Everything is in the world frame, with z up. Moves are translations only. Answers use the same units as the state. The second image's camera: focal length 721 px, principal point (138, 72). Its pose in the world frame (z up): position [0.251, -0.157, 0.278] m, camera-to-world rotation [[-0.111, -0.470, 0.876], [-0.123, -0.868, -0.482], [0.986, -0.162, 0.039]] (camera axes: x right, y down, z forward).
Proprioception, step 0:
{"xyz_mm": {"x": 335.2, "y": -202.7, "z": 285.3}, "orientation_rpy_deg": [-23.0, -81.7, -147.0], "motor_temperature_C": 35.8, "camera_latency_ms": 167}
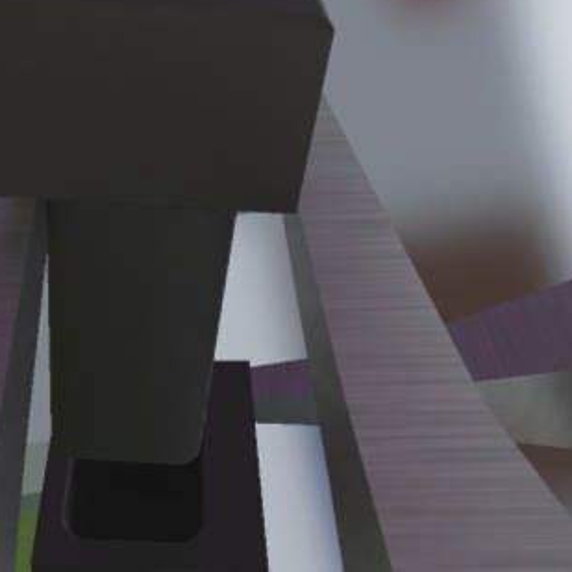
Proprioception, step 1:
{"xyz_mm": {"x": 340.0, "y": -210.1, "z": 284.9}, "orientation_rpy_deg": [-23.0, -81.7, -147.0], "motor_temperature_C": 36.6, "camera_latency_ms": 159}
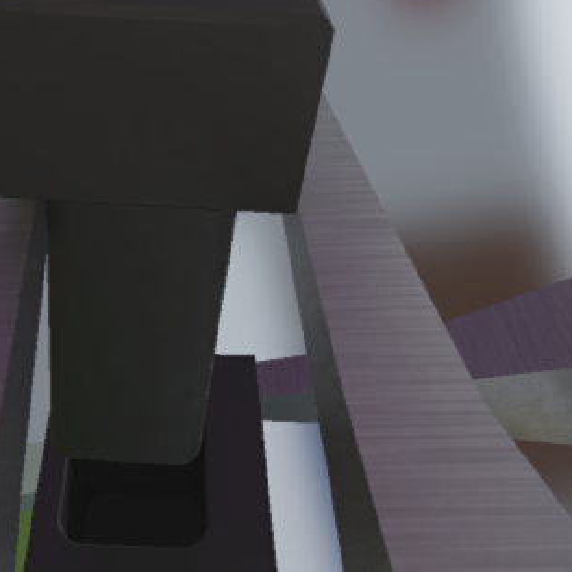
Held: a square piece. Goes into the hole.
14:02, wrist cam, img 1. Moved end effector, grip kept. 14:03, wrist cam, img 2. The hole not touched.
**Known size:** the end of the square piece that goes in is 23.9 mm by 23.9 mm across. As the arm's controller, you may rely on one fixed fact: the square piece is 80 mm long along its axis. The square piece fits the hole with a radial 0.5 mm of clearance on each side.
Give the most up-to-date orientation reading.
[-23.0, -81.7, -147.0]
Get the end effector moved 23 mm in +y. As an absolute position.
{"x": 340.0, "y": -187.1, "z": 284.9}
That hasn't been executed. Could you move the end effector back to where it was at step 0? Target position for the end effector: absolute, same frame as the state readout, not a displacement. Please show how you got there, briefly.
Now at {"x": 340.0, "y": -210.1, "z": 284.9}
Move by {"x": -4.8, "y": 7.4, "z": 0.4}
x: 340.0 - 4.8 = 335.2
y: -210.1 + 7.4 = -202.7
z: 284.9 + 0.4 = 285.3
Answer: {"x": 335.2, "y": -202.7, "z": 285.3}
